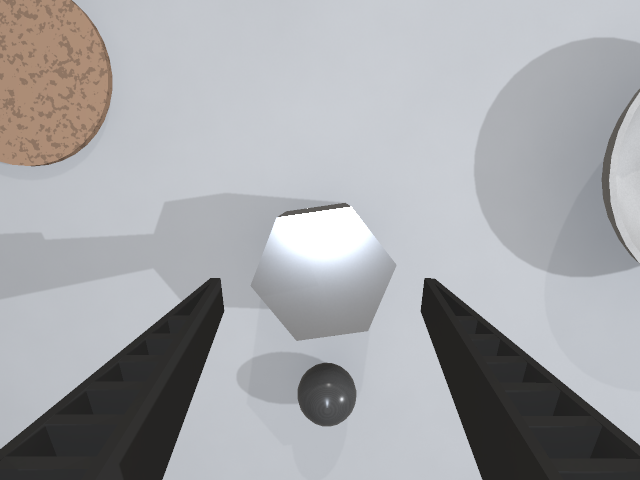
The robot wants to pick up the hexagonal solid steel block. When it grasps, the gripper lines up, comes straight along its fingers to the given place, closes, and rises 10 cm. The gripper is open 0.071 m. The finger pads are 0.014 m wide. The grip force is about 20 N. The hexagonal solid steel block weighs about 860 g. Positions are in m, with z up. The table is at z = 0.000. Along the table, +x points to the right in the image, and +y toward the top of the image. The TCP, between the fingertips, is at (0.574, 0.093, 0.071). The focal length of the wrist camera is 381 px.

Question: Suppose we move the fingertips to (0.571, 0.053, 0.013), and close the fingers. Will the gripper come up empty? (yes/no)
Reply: yes
